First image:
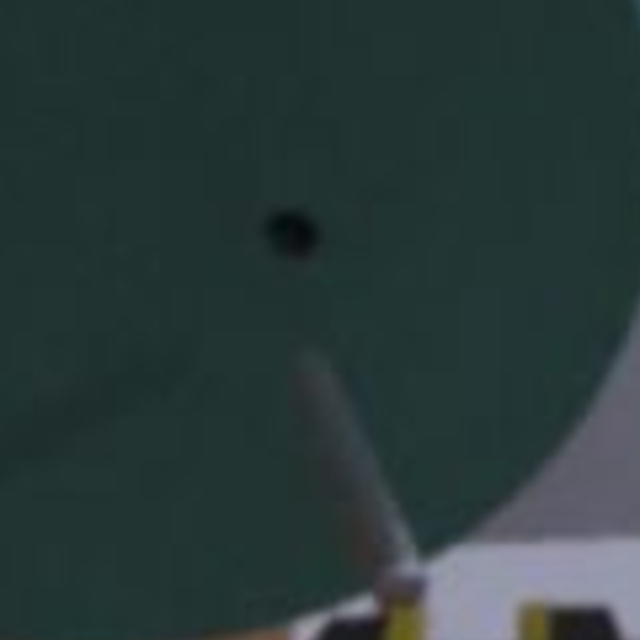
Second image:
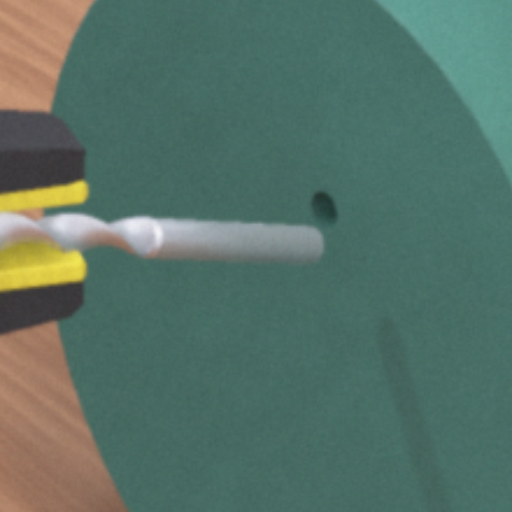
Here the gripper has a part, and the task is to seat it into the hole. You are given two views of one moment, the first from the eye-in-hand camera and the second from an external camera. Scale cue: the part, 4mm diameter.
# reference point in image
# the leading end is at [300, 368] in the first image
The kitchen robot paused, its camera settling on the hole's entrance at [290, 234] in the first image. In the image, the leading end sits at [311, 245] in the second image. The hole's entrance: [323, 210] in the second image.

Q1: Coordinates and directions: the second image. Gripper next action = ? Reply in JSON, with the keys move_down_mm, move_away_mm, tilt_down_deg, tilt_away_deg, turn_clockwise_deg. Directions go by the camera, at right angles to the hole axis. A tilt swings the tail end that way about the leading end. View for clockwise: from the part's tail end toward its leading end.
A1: {"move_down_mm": -3.2, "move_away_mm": 6.2, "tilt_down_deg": 13, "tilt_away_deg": 15, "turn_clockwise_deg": 0}
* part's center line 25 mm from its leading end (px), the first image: [398, 583]
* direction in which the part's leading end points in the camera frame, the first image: [-0.40, -0.58, 0.71]
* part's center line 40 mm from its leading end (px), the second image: [41, 233]
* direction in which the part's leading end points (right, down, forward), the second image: [0.70, 0.02, 0.72]
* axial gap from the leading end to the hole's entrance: 8 mm
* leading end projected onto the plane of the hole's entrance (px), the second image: [366, 227]
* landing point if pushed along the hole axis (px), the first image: [309, 311]
